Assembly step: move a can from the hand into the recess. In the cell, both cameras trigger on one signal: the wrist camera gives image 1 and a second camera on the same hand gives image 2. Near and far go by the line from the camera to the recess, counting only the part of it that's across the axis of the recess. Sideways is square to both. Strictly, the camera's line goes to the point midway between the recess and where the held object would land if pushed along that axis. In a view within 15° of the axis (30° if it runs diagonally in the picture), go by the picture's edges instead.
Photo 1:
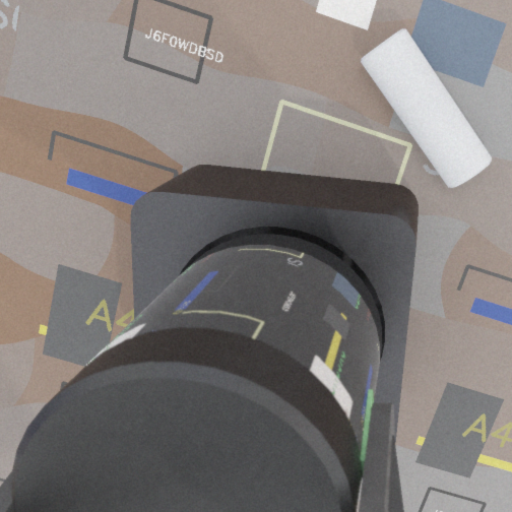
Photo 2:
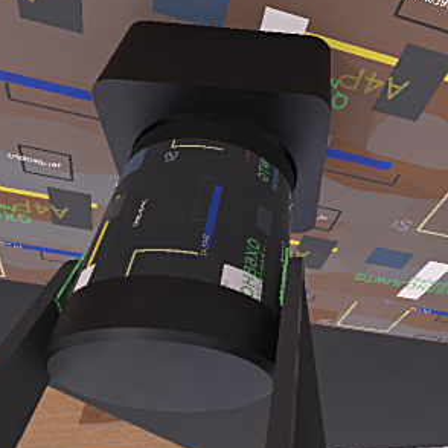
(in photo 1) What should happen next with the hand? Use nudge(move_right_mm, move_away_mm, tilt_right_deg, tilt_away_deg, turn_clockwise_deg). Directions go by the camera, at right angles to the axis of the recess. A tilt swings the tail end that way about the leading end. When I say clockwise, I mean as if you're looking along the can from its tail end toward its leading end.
nudge(-0.4, -0.2, 0, 0, 0)
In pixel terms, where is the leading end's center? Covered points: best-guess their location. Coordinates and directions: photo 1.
(276, 332)
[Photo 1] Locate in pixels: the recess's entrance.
(276, 329)
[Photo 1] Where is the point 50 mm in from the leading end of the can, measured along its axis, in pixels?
(224, 433)
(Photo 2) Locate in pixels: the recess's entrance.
(216, 173)
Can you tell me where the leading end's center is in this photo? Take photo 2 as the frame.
(214, 175)
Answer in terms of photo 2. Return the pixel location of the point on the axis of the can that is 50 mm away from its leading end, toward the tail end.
(186, 291)
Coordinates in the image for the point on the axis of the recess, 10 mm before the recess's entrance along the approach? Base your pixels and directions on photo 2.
(211, 192)
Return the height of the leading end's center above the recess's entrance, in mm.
1 mm
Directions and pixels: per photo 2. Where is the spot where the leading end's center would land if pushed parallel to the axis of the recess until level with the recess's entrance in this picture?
(215, 172)
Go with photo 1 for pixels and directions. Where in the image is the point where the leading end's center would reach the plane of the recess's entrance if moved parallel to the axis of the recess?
(277, 331)
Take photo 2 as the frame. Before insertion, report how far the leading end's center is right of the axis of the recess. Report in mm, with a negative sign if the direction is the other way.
0
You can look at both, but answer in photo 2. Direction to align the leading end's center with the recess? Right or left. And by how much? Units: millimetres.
0 mm
